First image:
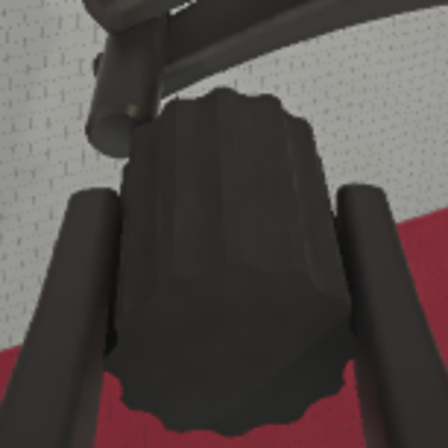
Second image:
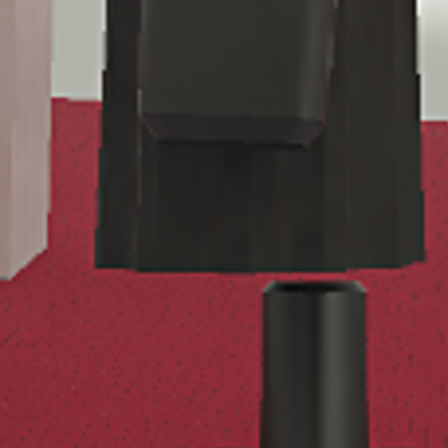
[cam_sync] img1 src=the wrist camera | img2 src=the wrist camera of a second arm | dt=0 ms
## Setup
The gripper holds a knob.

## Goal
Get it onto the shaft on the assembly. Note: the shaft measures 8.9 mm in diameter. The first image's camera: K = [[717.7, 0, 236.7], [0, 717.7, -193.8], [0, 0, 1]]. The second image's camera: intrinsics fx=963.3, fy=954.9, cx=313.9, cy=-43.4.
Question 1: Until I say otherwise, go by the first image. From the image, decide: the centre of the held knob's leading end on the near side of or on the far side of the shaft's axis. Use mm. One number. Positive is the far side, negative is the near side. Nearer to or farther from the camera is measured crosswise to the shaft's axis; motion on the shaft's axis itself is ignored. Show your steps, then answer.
The first image: leading end at (222,165), shaft at (120,136)
The second image: leading end at (259,262), shaft at (314,281)
Let g be the gap along the axis, d the offset away from the first image's camera, and s the offset to the right in the first image
s ≈ 12.8 mm
In the first image it looks 1.7 mm out along the axis: 0.71 g + 0.7 d - 0.06 s = 1.7
In the second image it looks -4.0 mm across the axis (right is positive): -0.99 d - 0.16 s = -4.0
Solving: g = 1.5 mm, d = 2.0 mm
Answer: +2.0
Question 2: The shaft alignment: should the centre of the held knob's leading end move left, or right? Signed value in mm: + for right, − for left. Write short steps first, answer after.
Leading end at (222,165), shaft at (120,136)
Gap along the axis ≈ 1.6 mm
Pushed straight on, it lands at (222,155)
Its miss has a component of 103.6 px right
Scale that way ≈ 8.1 px/mm
Offset = 103.6 / 8.1 = 12.8 mm
Answer: -12.8
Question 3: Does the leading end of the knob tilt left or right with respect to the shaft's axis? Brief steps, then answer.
Leading end at (222,165)
20 mm back along its center line: (233,335)
If it were straight, that would be at (222,335)
The difference has a component of 10.7 px right
At about 10.33 px/mm, that's 10.7 / 10.33 = 1.0 mm
Its back end leans asin(1.0 / 20) = 3° that way, so its leading end points left
Answer: Left
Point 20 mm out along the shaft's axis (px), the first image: (92,297)
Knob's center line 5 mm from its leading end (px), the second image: (260,193)
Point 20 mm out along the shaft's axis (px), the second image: (314,52)
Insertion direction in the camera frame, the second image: [0.00, 0.95, -0.30]
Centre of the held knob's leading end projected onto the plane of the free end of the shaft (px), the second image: (259,284)
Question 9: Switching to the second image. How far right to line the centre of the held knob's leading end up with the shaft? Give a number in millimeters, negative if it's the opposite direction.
+4.3
